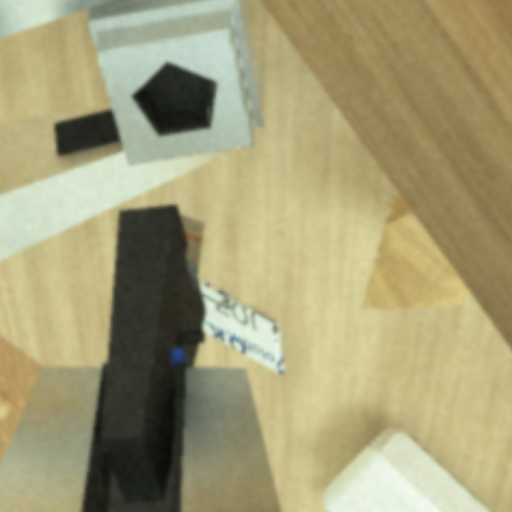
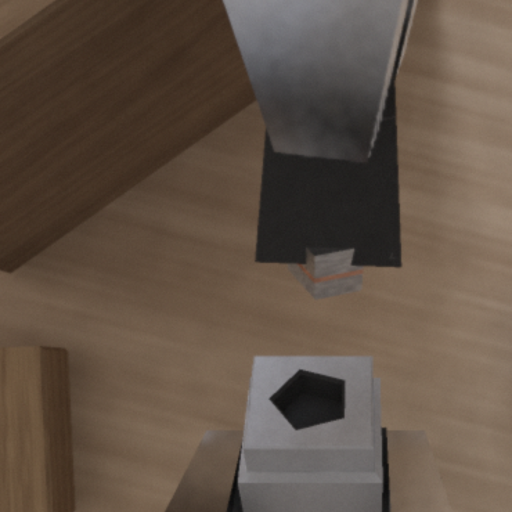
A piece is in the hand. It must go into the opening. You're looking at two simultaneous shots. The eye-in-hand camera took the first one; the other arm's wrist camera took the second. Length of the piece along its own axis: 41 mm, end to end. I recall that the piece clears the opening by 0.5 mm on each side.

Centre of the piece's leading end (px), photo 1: (168, 236)
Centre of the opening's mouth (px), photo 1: (177, 101)
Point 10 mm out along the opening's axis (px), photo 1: (175, 136)
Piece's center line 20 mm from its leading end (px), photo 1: (152, 339)
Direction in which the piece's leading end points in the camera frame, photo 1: [0.06, -0.66, 0.75]
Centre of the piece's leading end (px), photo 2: (328, 272)
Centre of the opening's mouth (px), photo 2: (310, 398)
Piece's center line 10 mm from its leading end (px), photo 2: (329, 218)
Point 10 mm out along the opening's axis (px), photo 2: (308, 357)
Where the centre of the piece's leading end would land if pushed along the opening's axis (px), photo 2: (333, 404)
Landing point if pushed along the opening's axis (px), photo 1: (173, 123)
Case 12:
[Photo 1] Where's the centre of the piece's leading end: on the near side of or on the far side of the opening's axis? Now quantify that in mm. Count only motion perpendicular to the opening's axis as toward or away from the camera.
4.0 mm to the far side
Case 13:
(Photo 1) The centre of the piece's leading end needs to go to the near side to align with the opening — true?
Yes
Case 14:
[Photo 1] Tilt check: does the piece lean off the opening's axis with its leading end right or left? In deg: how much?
4 deg right
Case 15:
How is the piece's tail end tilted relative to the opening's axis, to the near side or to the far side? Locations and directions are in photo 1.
Far side
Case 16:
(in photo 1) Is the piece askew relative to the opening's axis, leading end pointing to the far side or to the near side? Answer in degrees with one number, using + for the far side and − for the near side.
-4
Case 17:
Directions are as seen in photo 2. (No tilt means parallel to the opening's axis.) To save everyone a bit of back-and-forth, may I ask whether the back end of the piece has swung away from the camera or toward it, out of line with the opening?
Toward
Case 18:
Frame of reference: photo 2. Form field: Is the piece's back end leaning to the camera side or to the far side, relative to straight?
The back end leans 5° to the camera side.
